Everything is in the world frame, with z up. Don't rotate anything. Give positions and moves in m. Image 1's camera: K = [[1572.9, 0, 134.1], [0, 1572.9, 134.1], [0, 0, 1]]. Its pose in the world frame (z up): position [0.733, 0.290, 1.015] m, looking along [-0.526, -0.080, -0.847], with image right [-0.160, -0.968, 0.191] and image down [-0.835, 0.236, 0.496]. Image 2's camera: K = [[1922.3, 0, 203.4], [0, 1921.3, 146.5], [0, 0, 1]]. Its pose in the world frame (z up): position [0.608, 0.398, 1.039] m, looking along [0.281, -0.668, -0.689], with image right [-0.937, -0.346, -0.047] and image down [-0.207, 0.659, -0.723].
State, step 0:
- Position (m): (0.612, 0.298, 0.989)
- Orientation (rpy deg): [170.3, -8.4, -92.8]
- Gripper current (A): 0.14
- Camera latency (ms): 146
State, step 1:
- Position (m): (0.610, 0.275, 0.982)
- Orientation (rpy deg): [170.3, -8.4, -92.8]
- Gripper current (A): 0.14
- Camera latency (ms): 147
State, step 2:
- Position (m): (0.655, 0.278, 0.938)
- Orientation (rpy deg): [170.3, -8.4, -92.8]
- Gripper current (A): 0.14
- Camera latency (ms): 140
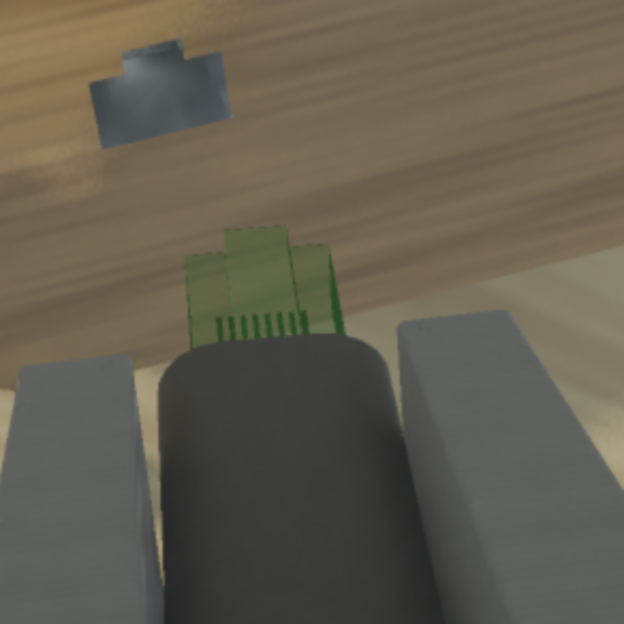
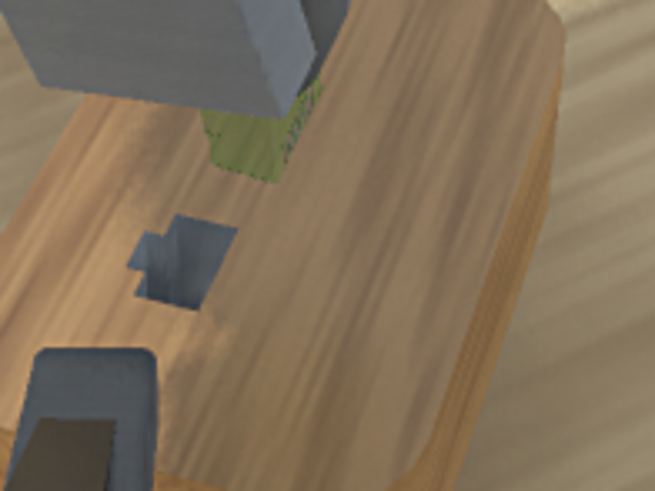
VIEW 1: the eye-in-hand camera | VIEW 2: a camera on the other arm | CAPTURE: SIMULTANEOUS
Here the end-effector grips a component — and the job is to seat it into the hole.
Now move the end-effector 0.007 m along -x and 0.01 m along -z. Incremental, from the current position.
(-0.007, 0.000, -0.010)
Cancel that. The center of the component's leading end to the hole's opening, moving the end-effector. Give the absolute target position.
(0.663, 0.281, 0.920)
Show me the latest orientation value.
[170.3, -8.4, -92.8]
